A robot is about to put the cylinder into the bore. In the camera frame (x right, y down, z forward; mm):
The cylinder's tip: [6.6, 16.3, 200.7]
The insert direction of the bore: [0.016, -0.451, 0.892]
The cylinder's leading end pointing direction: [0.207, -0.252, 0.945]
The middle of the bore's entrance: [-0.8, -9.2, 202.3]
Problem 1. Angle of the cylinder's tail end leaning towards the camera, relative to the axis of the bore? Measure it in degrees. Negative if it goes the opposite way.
+12

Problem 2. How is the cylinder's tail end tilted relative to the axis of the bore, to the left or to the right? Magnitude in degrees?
left, 11°

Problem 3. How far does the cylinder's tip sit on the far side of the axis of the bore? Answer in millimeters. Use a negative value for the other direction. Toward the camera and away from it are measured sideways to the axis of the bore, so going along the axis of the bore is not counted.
+22.0

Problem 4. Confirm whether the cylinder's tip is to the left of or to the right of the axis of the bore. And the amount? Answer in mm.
right, 7.7 mm
